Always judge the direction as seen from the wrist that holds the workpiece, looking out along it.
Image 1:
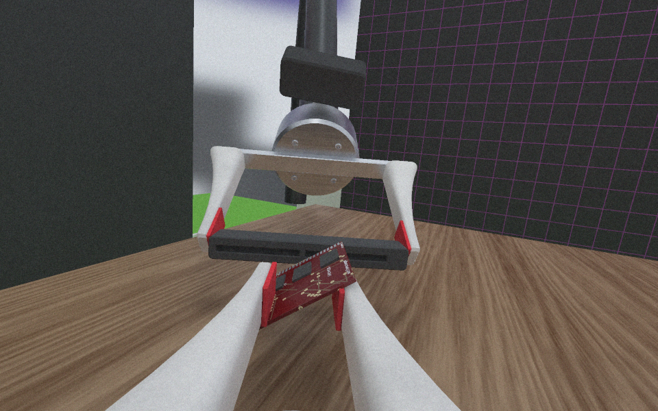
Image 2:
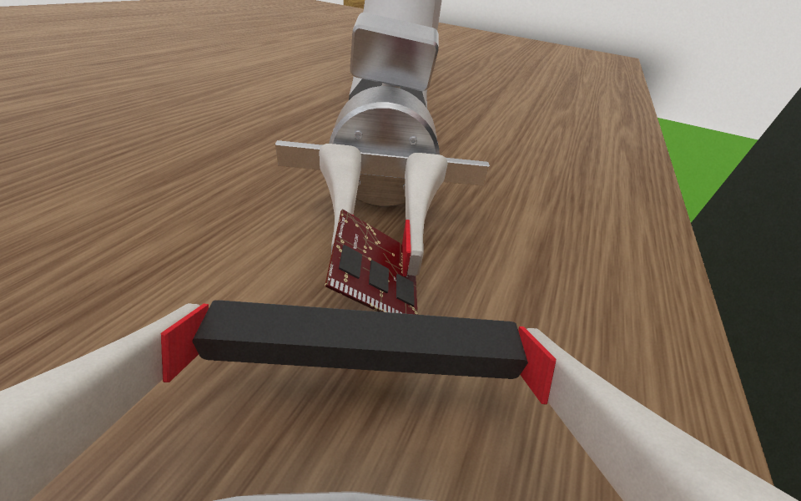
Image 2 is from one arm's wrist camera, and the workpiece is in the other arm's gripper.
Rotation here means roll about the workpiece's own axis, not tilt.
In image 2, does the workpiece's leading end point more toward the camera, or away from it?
toward
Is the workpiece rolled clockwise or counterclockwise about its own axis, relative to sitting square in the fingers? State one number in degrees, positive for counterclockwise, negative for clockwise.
32
